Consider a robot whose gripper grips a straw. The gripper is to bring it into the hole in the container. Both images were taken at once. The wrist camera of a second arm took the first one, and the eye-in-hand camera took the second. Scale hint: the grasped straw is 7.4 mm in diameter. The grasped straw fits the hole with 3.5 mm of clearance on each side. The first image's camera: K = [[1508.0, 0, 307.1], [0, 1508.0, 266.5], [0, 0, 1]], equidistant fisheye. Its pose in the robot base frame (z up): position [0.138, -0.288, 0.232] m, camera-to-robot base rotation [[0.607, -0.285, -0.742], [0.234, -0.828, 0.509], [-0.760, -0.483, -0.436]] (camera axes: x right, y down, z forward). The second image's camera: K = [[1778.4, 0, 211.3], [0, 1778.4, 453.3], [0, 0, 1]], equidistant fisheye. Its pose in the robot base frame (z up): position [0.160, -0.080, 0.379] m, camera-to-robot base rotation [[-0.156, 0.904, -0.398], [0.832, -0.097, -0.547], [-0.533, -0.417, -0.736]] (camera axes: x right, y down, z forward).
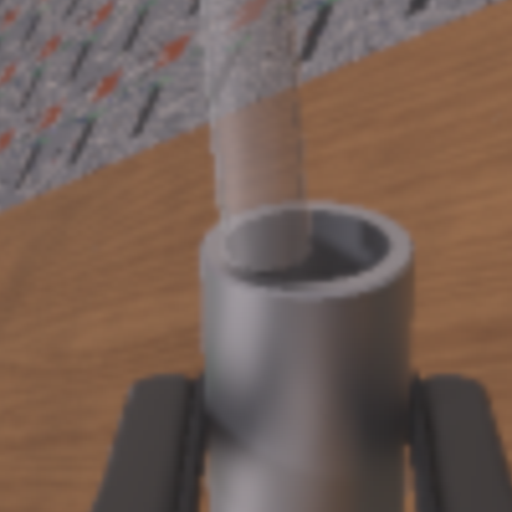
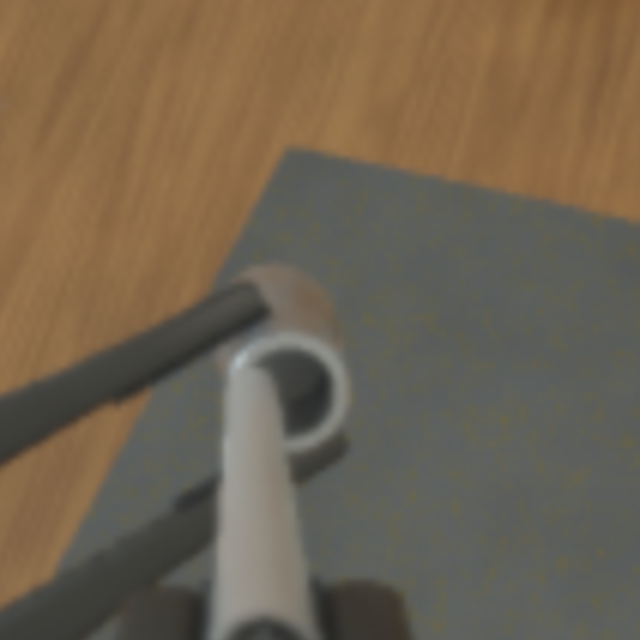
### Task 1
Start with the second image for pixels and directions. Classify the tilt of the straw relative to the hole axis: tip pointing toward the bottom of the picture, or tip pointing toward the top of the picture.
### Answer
down
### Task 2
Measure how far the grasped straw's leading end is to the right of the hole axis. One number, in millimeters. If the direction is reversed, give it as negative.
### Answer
-5.8
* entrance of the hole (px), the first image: (308, 244)
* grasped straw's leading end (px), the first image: (267, 251)
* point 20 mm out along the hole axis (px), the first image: (308, 25)
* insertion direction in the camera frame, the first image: [0.00, 0.89, 0.45]
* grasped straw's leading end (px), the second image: (252, 391)
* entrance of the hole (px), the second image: (289, 393)
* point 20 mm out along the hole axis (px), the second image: (295, 419)
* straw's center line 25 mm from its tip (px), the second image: (253, 413)
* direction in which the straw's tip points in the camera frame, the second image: [0.02, -0.16, 0.99]
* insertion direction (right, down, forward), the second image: [0.00, -0.22, 0.97]
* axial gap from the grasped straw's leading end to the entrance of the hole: 1.6 mm
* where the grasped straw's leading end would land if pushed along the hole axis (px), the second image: (251, 389)
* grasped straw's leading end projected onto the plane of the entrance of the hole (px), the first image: (267, 268)
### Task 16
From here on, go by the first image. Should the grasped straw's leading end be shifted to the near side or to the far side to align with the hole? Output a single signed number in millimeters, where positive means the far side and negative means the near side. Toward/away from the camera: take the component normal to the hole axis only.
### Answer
4.6
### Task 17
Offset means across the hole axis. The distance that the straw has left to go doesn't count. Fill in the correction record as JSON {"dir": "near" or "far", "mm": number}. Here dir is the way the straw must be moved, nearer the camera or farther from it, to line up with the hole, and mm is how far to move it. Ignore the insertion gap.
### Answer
{"dir": "far", "mm": 4.6}
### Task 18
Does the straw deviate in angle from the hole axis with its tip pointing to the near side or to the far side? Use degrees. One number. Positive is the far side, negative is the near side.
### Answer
-1.2
